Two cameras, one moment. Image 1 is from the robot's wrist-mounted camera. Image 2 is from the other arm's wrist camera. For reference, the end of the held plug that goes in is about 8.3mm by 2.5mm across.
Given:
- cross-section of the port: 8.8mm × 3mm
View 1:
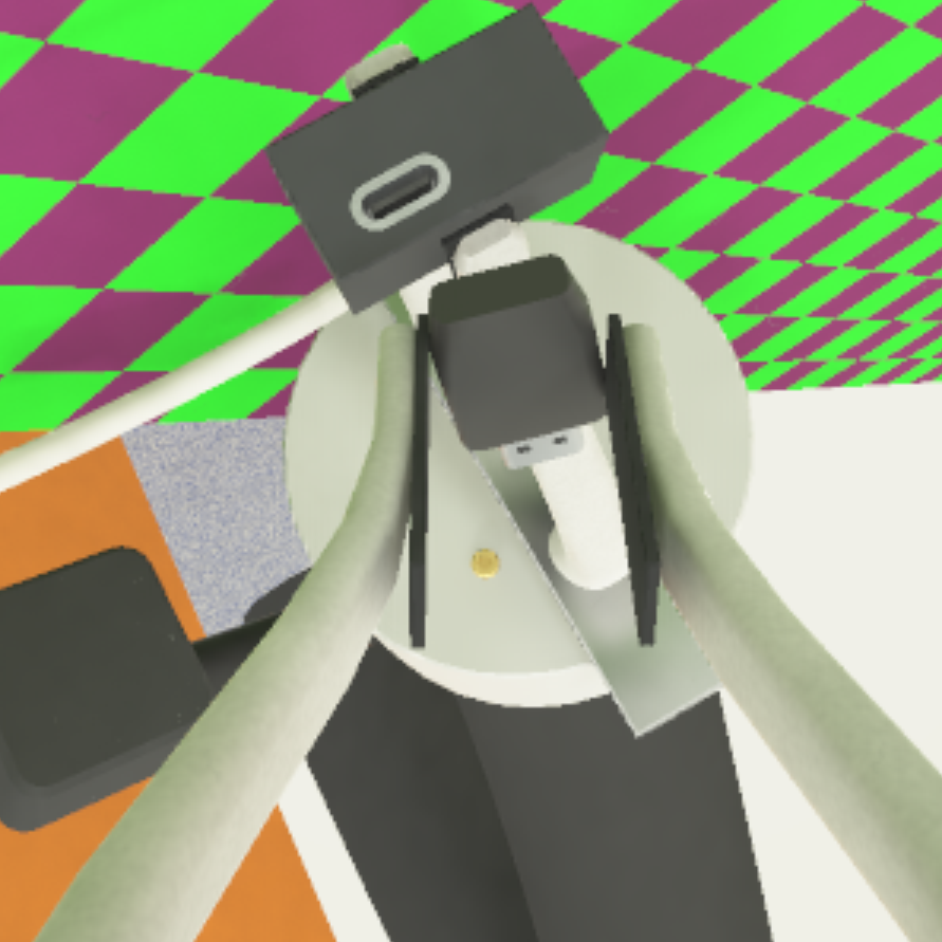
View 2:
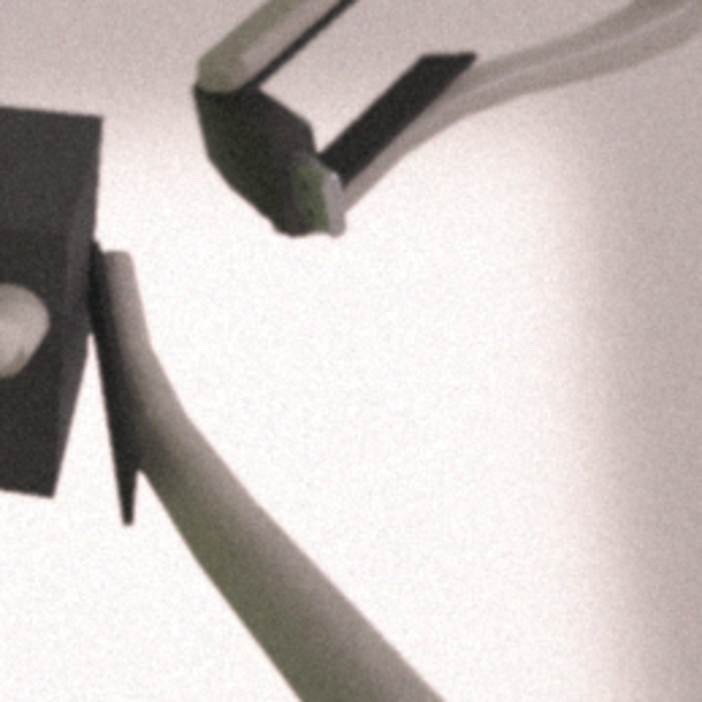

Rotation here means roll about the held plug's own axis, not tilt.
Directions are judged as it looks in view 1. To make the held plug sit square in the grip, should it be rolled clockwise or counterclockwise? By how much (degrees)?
clockwise, 10°

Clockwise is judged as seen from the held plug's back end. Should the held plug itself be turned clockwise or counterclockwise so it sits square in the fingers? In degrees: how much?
clockwise, 10°
